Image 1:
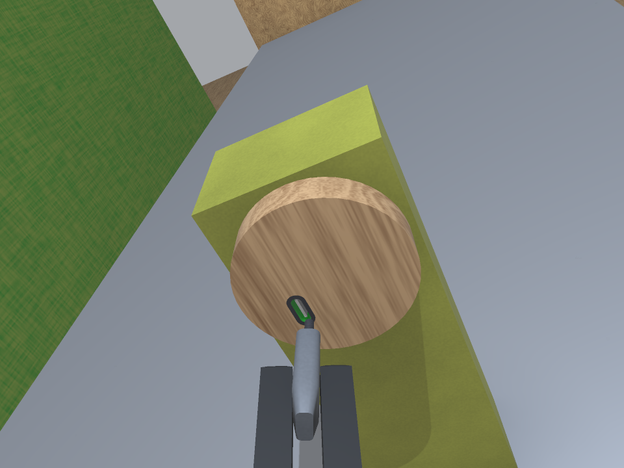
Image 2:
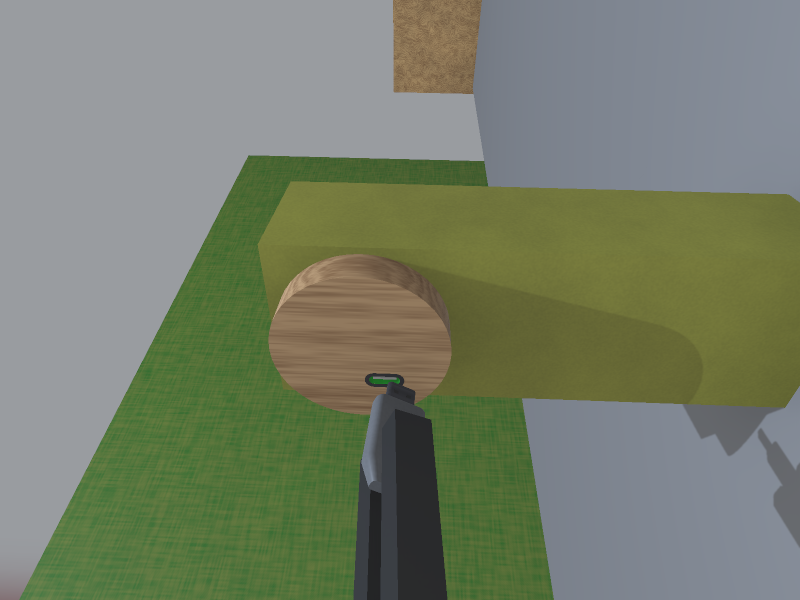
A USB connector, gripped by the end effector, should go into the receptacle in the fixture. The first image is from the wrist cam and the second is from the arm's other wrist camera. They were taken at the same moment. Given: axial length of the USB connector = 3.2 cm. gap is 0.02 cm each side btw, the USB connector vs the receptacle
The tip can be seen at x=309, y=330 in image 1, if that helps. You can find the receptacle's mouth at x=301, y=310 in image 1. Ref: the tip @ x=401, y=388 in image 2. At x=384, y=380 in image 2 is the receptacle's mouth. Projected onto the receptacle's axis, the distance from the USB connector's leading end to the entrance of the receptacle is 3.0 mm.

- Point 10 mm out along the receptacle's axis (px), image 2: x=382, y=407
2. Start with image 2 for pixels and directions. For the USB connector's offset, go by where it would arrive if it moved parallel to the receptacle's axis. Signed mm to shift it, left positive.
4.9 mm
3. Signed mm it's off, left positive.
-4.9 mm
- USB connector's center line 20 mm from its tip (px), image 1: x=306, y=385
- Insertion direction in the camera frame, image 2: [0.04, -0.59, 0.81]
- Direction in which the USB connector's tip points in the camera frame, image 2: [0.10, -0.59, 0.80]
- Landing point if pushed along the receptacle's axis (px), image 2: x=402, y=380
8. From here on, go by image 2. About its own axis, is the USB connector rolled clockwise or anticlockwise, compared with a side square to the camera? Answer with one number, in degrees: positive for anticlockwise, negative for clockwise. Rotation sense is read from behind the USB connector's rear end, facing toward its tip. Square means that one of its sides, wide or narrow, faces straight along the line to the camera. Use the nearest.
-19.8
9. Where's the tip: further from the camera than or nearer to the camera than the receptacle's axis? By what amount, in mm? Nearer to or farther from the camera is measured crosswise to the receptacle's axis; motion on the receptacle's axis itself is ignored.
Nearer, 0.5 mm
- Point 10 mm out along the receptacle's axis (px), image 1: x=300, y=336
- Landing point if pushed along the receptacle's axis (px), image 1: x=309, y=322
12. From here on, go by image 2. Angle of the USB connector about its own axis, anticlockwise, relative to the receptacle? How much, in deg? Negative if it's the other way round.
-24.4
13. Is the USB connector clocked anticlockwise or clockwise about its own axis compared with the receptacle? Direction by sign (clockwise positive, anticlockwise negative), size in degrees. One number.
24.4
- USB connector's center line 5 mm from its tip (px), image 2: x=399, y=401
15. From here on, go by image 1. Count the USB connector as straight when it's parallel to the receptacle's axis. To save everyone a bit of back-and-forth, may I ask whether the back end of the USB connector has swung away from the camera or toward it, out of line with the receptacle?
Toward
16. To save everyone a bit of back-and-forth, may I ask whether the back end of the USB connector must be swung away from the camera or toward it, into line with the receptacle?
Away
